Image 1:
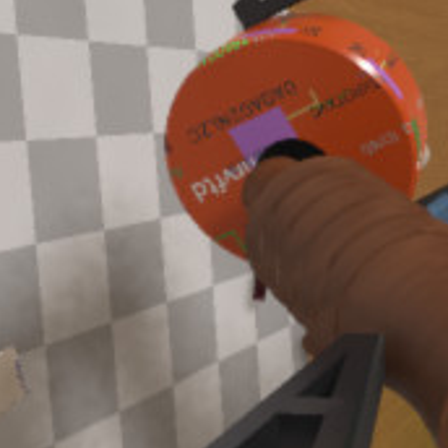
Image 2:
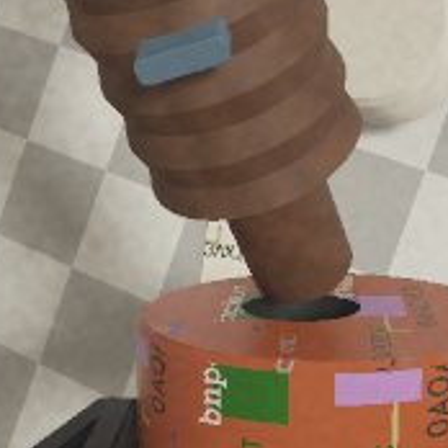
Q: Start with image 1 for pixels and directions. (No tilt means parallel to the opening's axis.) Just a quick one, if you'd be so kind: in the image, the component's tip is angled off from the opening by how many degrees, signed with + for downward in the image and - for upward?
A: -2°
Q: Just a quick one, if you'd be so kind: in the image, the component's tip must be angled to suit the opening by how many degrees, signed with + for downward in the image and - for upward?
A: +2°
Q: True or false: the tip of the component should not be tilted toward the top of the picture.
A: True
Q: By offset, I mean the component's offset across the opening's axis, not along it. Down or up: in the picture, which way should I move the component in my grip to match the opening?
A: up
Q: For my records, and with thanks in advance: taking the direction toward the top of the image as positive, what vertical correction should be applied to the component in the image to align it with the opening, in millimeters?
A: +1 mm
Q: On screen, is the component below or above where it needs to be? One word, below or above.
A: below
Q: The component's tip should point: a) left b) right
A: b
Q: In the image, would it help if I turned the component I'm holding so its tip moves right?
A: Yes
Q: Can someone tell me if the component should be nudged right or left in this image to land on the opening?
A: It should be nudged right.
